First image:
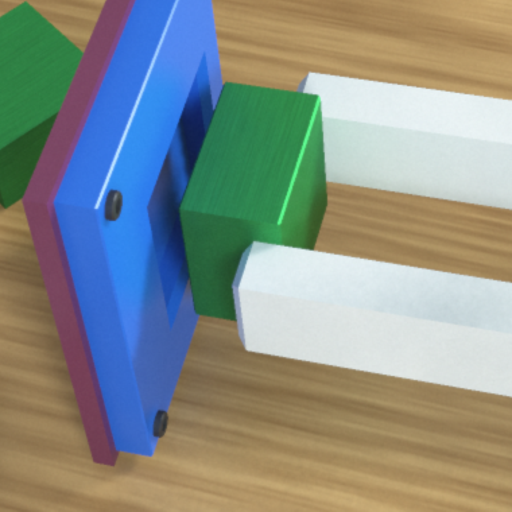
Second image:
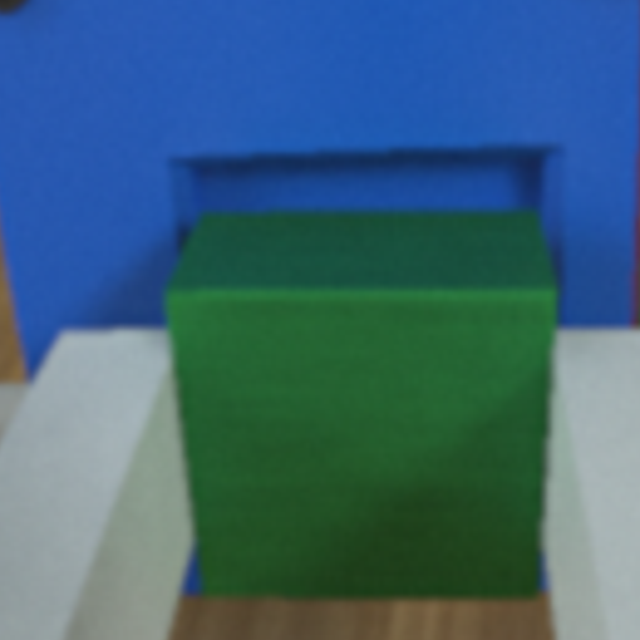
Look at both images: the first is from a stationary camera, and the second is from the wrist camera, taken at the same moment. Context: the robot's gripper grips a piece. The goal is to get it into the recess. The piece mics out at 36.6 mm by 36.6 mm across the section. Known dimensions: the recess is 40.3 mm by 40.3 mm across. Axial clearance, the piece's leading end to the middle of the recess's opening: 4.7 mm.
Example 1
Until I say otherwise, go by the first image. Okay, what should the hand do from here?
It's lined up and straight, so guide it straight in.
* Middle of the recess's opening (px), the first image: (187, 192)
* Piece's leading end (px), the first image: (208, 198)
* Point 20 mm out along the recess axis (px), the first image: (276, 205)
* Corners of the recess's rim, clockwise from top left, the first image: (203, 62), (220, 179), (172, 319), (150, 205)
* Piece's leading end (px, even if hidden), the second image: (372, 357)
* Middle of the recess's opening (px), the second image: (373, 329)
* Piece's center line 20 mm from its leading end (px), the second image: (365, 451)
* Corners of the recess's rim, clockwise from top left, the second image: (186, 173), (546, 162), (541, 468), (222, 474)
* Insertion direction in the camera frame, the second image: [0.03, -0.44, 0.90]
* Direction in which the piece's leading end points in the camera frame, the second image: [0.03, -0.44, 0.90]
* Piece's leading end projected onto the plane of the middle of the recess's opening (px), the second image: (374, 338)
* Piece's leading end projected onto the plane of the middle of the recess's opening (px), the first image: (188, 195)
